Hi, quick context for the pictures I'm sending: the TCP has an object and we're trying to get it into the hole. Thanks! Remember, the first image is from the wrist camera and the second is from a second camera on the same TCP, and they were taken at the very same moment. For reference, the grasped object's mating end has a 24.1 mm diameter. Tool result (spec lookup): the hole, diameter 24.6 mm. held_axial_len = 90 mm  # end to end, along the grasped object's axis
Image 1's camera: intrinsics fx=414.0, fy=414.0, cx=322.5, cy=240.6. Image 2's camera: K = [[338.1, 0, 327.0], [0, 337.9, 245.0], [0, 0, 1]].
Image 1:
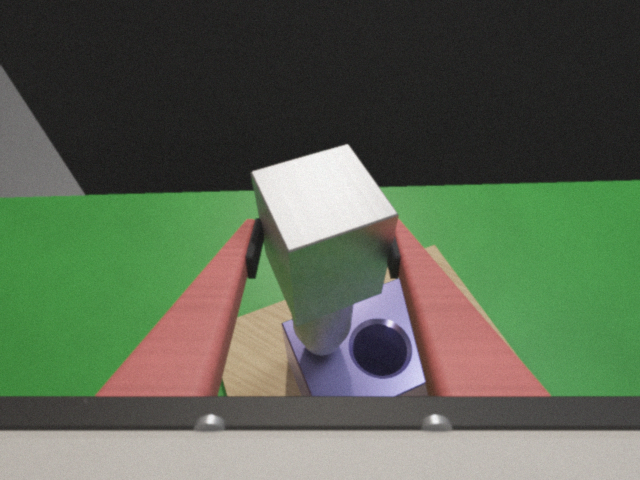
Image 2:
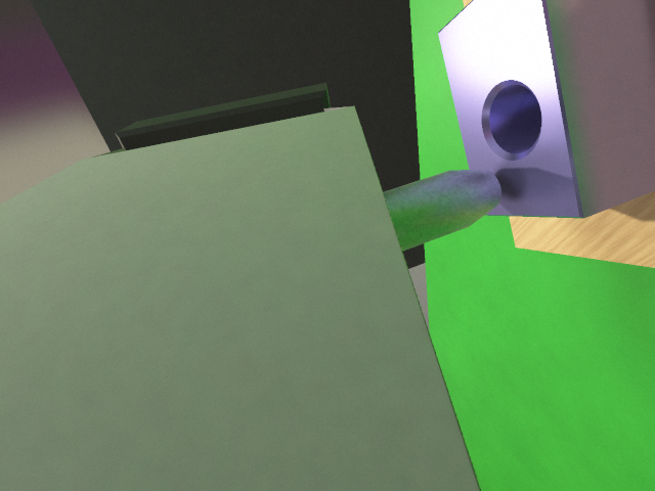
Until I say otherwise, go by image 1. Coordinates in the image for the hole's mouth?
[380, 347]

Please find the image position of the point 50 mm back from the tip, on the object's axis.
[321, 274]

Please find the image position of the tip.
[322, 337]

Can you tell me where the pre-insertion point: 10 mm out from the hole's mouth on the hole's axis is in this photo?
[382, 337]

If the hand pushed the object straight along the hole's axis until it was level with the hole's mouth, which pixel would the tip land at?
[322, 342]

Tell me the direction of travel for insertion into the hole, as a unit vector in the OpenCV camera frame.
[0.00, 0.61, 0.79]

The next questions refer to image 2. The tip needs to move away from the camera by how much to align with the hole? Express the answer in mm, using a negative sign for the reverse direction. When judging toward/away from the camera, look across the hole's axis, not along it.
-14.1

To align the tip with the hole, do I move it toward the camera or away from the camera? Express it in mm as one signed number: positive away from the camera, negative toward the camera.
-14.1

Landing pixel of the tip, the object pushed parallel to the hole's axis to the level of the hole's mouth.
[498, 185]

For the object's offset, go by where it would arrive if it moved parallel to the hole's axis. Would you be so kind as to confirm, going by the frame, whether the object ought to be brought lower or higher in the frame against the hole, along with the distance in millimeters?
Higher, 21.9 mm

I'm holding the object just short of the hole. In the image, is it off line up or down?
down

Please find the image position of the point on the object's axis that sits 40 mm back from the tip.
[399, 219]

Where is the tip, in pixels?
[486, 189]

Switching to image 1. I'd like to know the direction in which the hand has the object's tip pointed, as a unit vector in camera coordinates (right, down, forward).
[0.00, 0.61, 0.79]

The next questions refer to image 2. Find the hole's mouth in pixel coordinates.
[508, 122]

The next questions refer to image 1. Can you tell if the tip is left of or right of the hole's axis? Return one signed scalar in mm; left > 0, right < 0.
26.0
